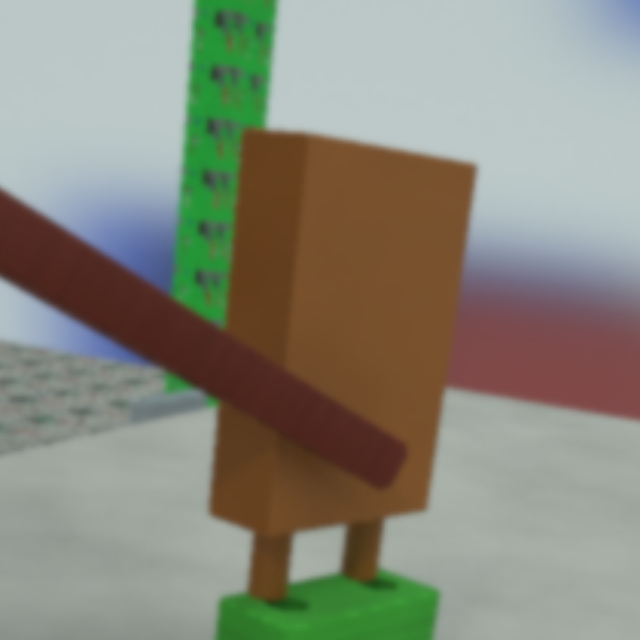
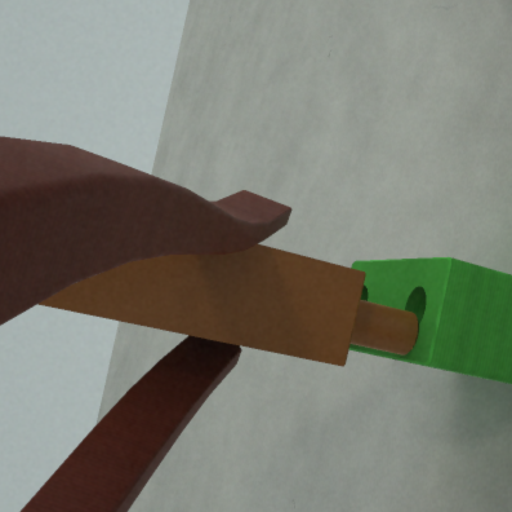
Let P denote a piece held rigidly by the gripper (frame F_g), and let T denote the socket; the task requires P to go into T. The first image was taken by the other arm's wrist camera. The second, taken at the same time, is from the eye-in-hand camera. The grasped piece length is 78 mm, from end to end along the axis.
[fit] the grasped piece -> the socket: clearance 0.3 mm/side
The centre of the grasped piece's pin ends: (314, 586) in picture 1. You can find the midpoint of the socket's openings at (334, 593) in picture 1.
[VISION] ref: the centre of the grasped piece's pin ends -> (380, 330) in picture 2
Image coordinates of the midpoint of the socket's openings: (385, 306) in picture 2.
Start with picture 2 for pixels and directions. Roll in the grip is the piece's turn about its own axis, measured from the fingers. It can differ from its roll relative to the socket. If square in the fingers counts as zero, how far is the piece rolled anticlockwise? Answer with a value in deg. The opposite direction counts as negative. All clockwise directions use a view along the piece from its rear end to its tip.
20
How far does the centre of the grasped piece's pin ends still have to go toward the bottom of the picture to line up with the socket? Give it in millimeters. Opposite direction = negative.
-4.4
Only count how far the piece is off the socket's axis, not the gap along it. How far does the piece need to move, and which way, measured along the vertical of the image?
4.4 mm toward the top
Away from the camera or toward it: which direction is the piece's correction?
Away from the camera.
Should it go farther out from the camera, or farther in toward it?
Farther out from the camera, 1.2 mm.
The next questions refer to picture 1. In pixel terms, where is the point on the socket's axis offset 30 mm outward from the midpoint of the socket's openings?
(354, 435)
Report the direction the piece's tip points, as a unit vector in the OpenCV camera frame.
[-0.12, 0.94, 0.32]
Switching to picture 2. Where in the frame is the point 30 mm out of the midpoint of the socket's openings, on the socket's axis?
(228, 268)
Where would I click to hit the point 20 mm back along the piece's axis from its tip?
(277, 306)
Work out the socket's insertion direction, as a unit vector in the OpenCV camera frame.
[0.85, 0.26, 0.45]
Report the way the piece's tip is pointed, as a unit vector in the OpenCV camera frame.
[0.85, 0.26, 0.45]
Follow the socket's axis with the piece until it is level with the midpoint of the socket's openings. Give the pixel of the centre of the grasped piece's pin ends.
(381, 330)
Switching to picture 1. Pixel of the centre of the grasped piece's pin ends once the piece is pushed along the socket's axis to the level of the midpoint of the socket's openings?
(314, 587)
